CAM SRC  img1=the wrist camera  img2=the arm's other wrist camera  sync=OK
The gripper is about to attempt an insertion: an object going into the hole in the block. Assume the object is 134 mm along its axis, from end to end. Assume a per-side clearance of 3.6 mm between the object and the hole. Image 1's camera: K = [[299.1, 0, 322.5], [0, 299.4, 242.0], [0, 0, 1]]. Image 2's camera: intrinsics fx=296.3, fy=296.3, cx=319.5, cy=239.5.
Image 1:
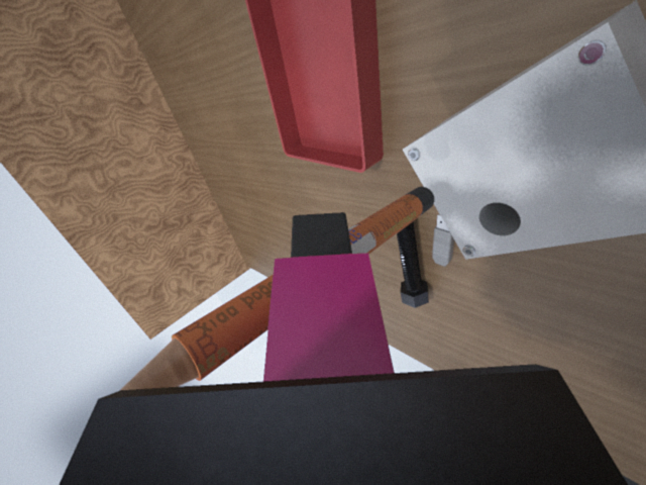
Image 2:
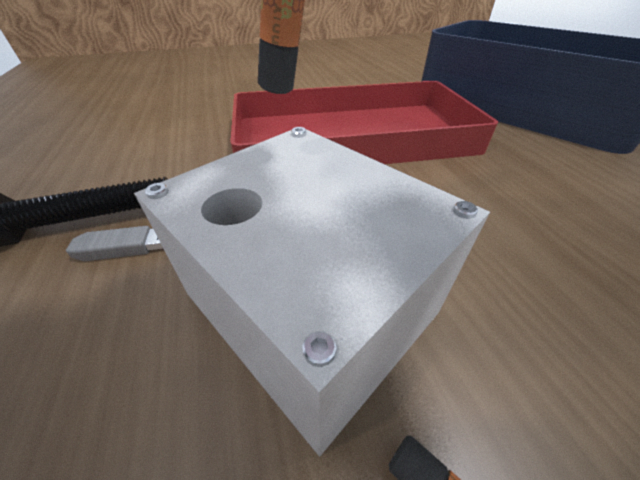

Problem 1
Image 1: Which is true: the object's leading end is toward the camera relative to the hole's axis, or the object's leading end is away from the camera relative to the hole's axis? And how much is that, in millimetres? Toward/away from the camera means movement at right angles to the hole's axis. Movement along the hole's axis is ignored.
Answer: toward, 2.4 mm

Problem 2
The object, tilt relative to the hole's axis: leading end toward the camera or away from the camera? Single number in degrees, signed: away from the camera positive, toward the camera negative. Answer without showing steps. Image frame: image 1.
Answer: 11
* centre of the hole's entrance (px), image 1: x=498, y=219
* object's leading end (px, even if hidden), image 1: x=423, y=198
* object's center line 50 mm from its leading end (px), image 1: x=362, y=238
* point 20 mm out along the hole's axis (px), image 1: x=481, y=241
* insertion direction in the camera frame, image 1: [0.68, -0.53, 0.50]
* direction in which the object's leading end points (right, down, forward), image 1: [0.65, -0.39, 0.65]
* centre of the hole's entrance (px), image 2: x=232, y=205
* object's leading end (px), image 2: x=275, y=87
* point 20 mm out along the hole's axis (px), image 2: x=216, y=145
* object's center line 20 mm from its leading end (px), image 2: x=282, y=12
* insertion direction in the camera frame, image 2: [0.00, 0.72, 0.70]
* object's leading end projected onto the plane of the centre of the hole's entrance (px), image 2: x=282, y=157
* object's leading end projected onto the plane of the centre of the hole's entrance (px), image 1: x=448, y=175
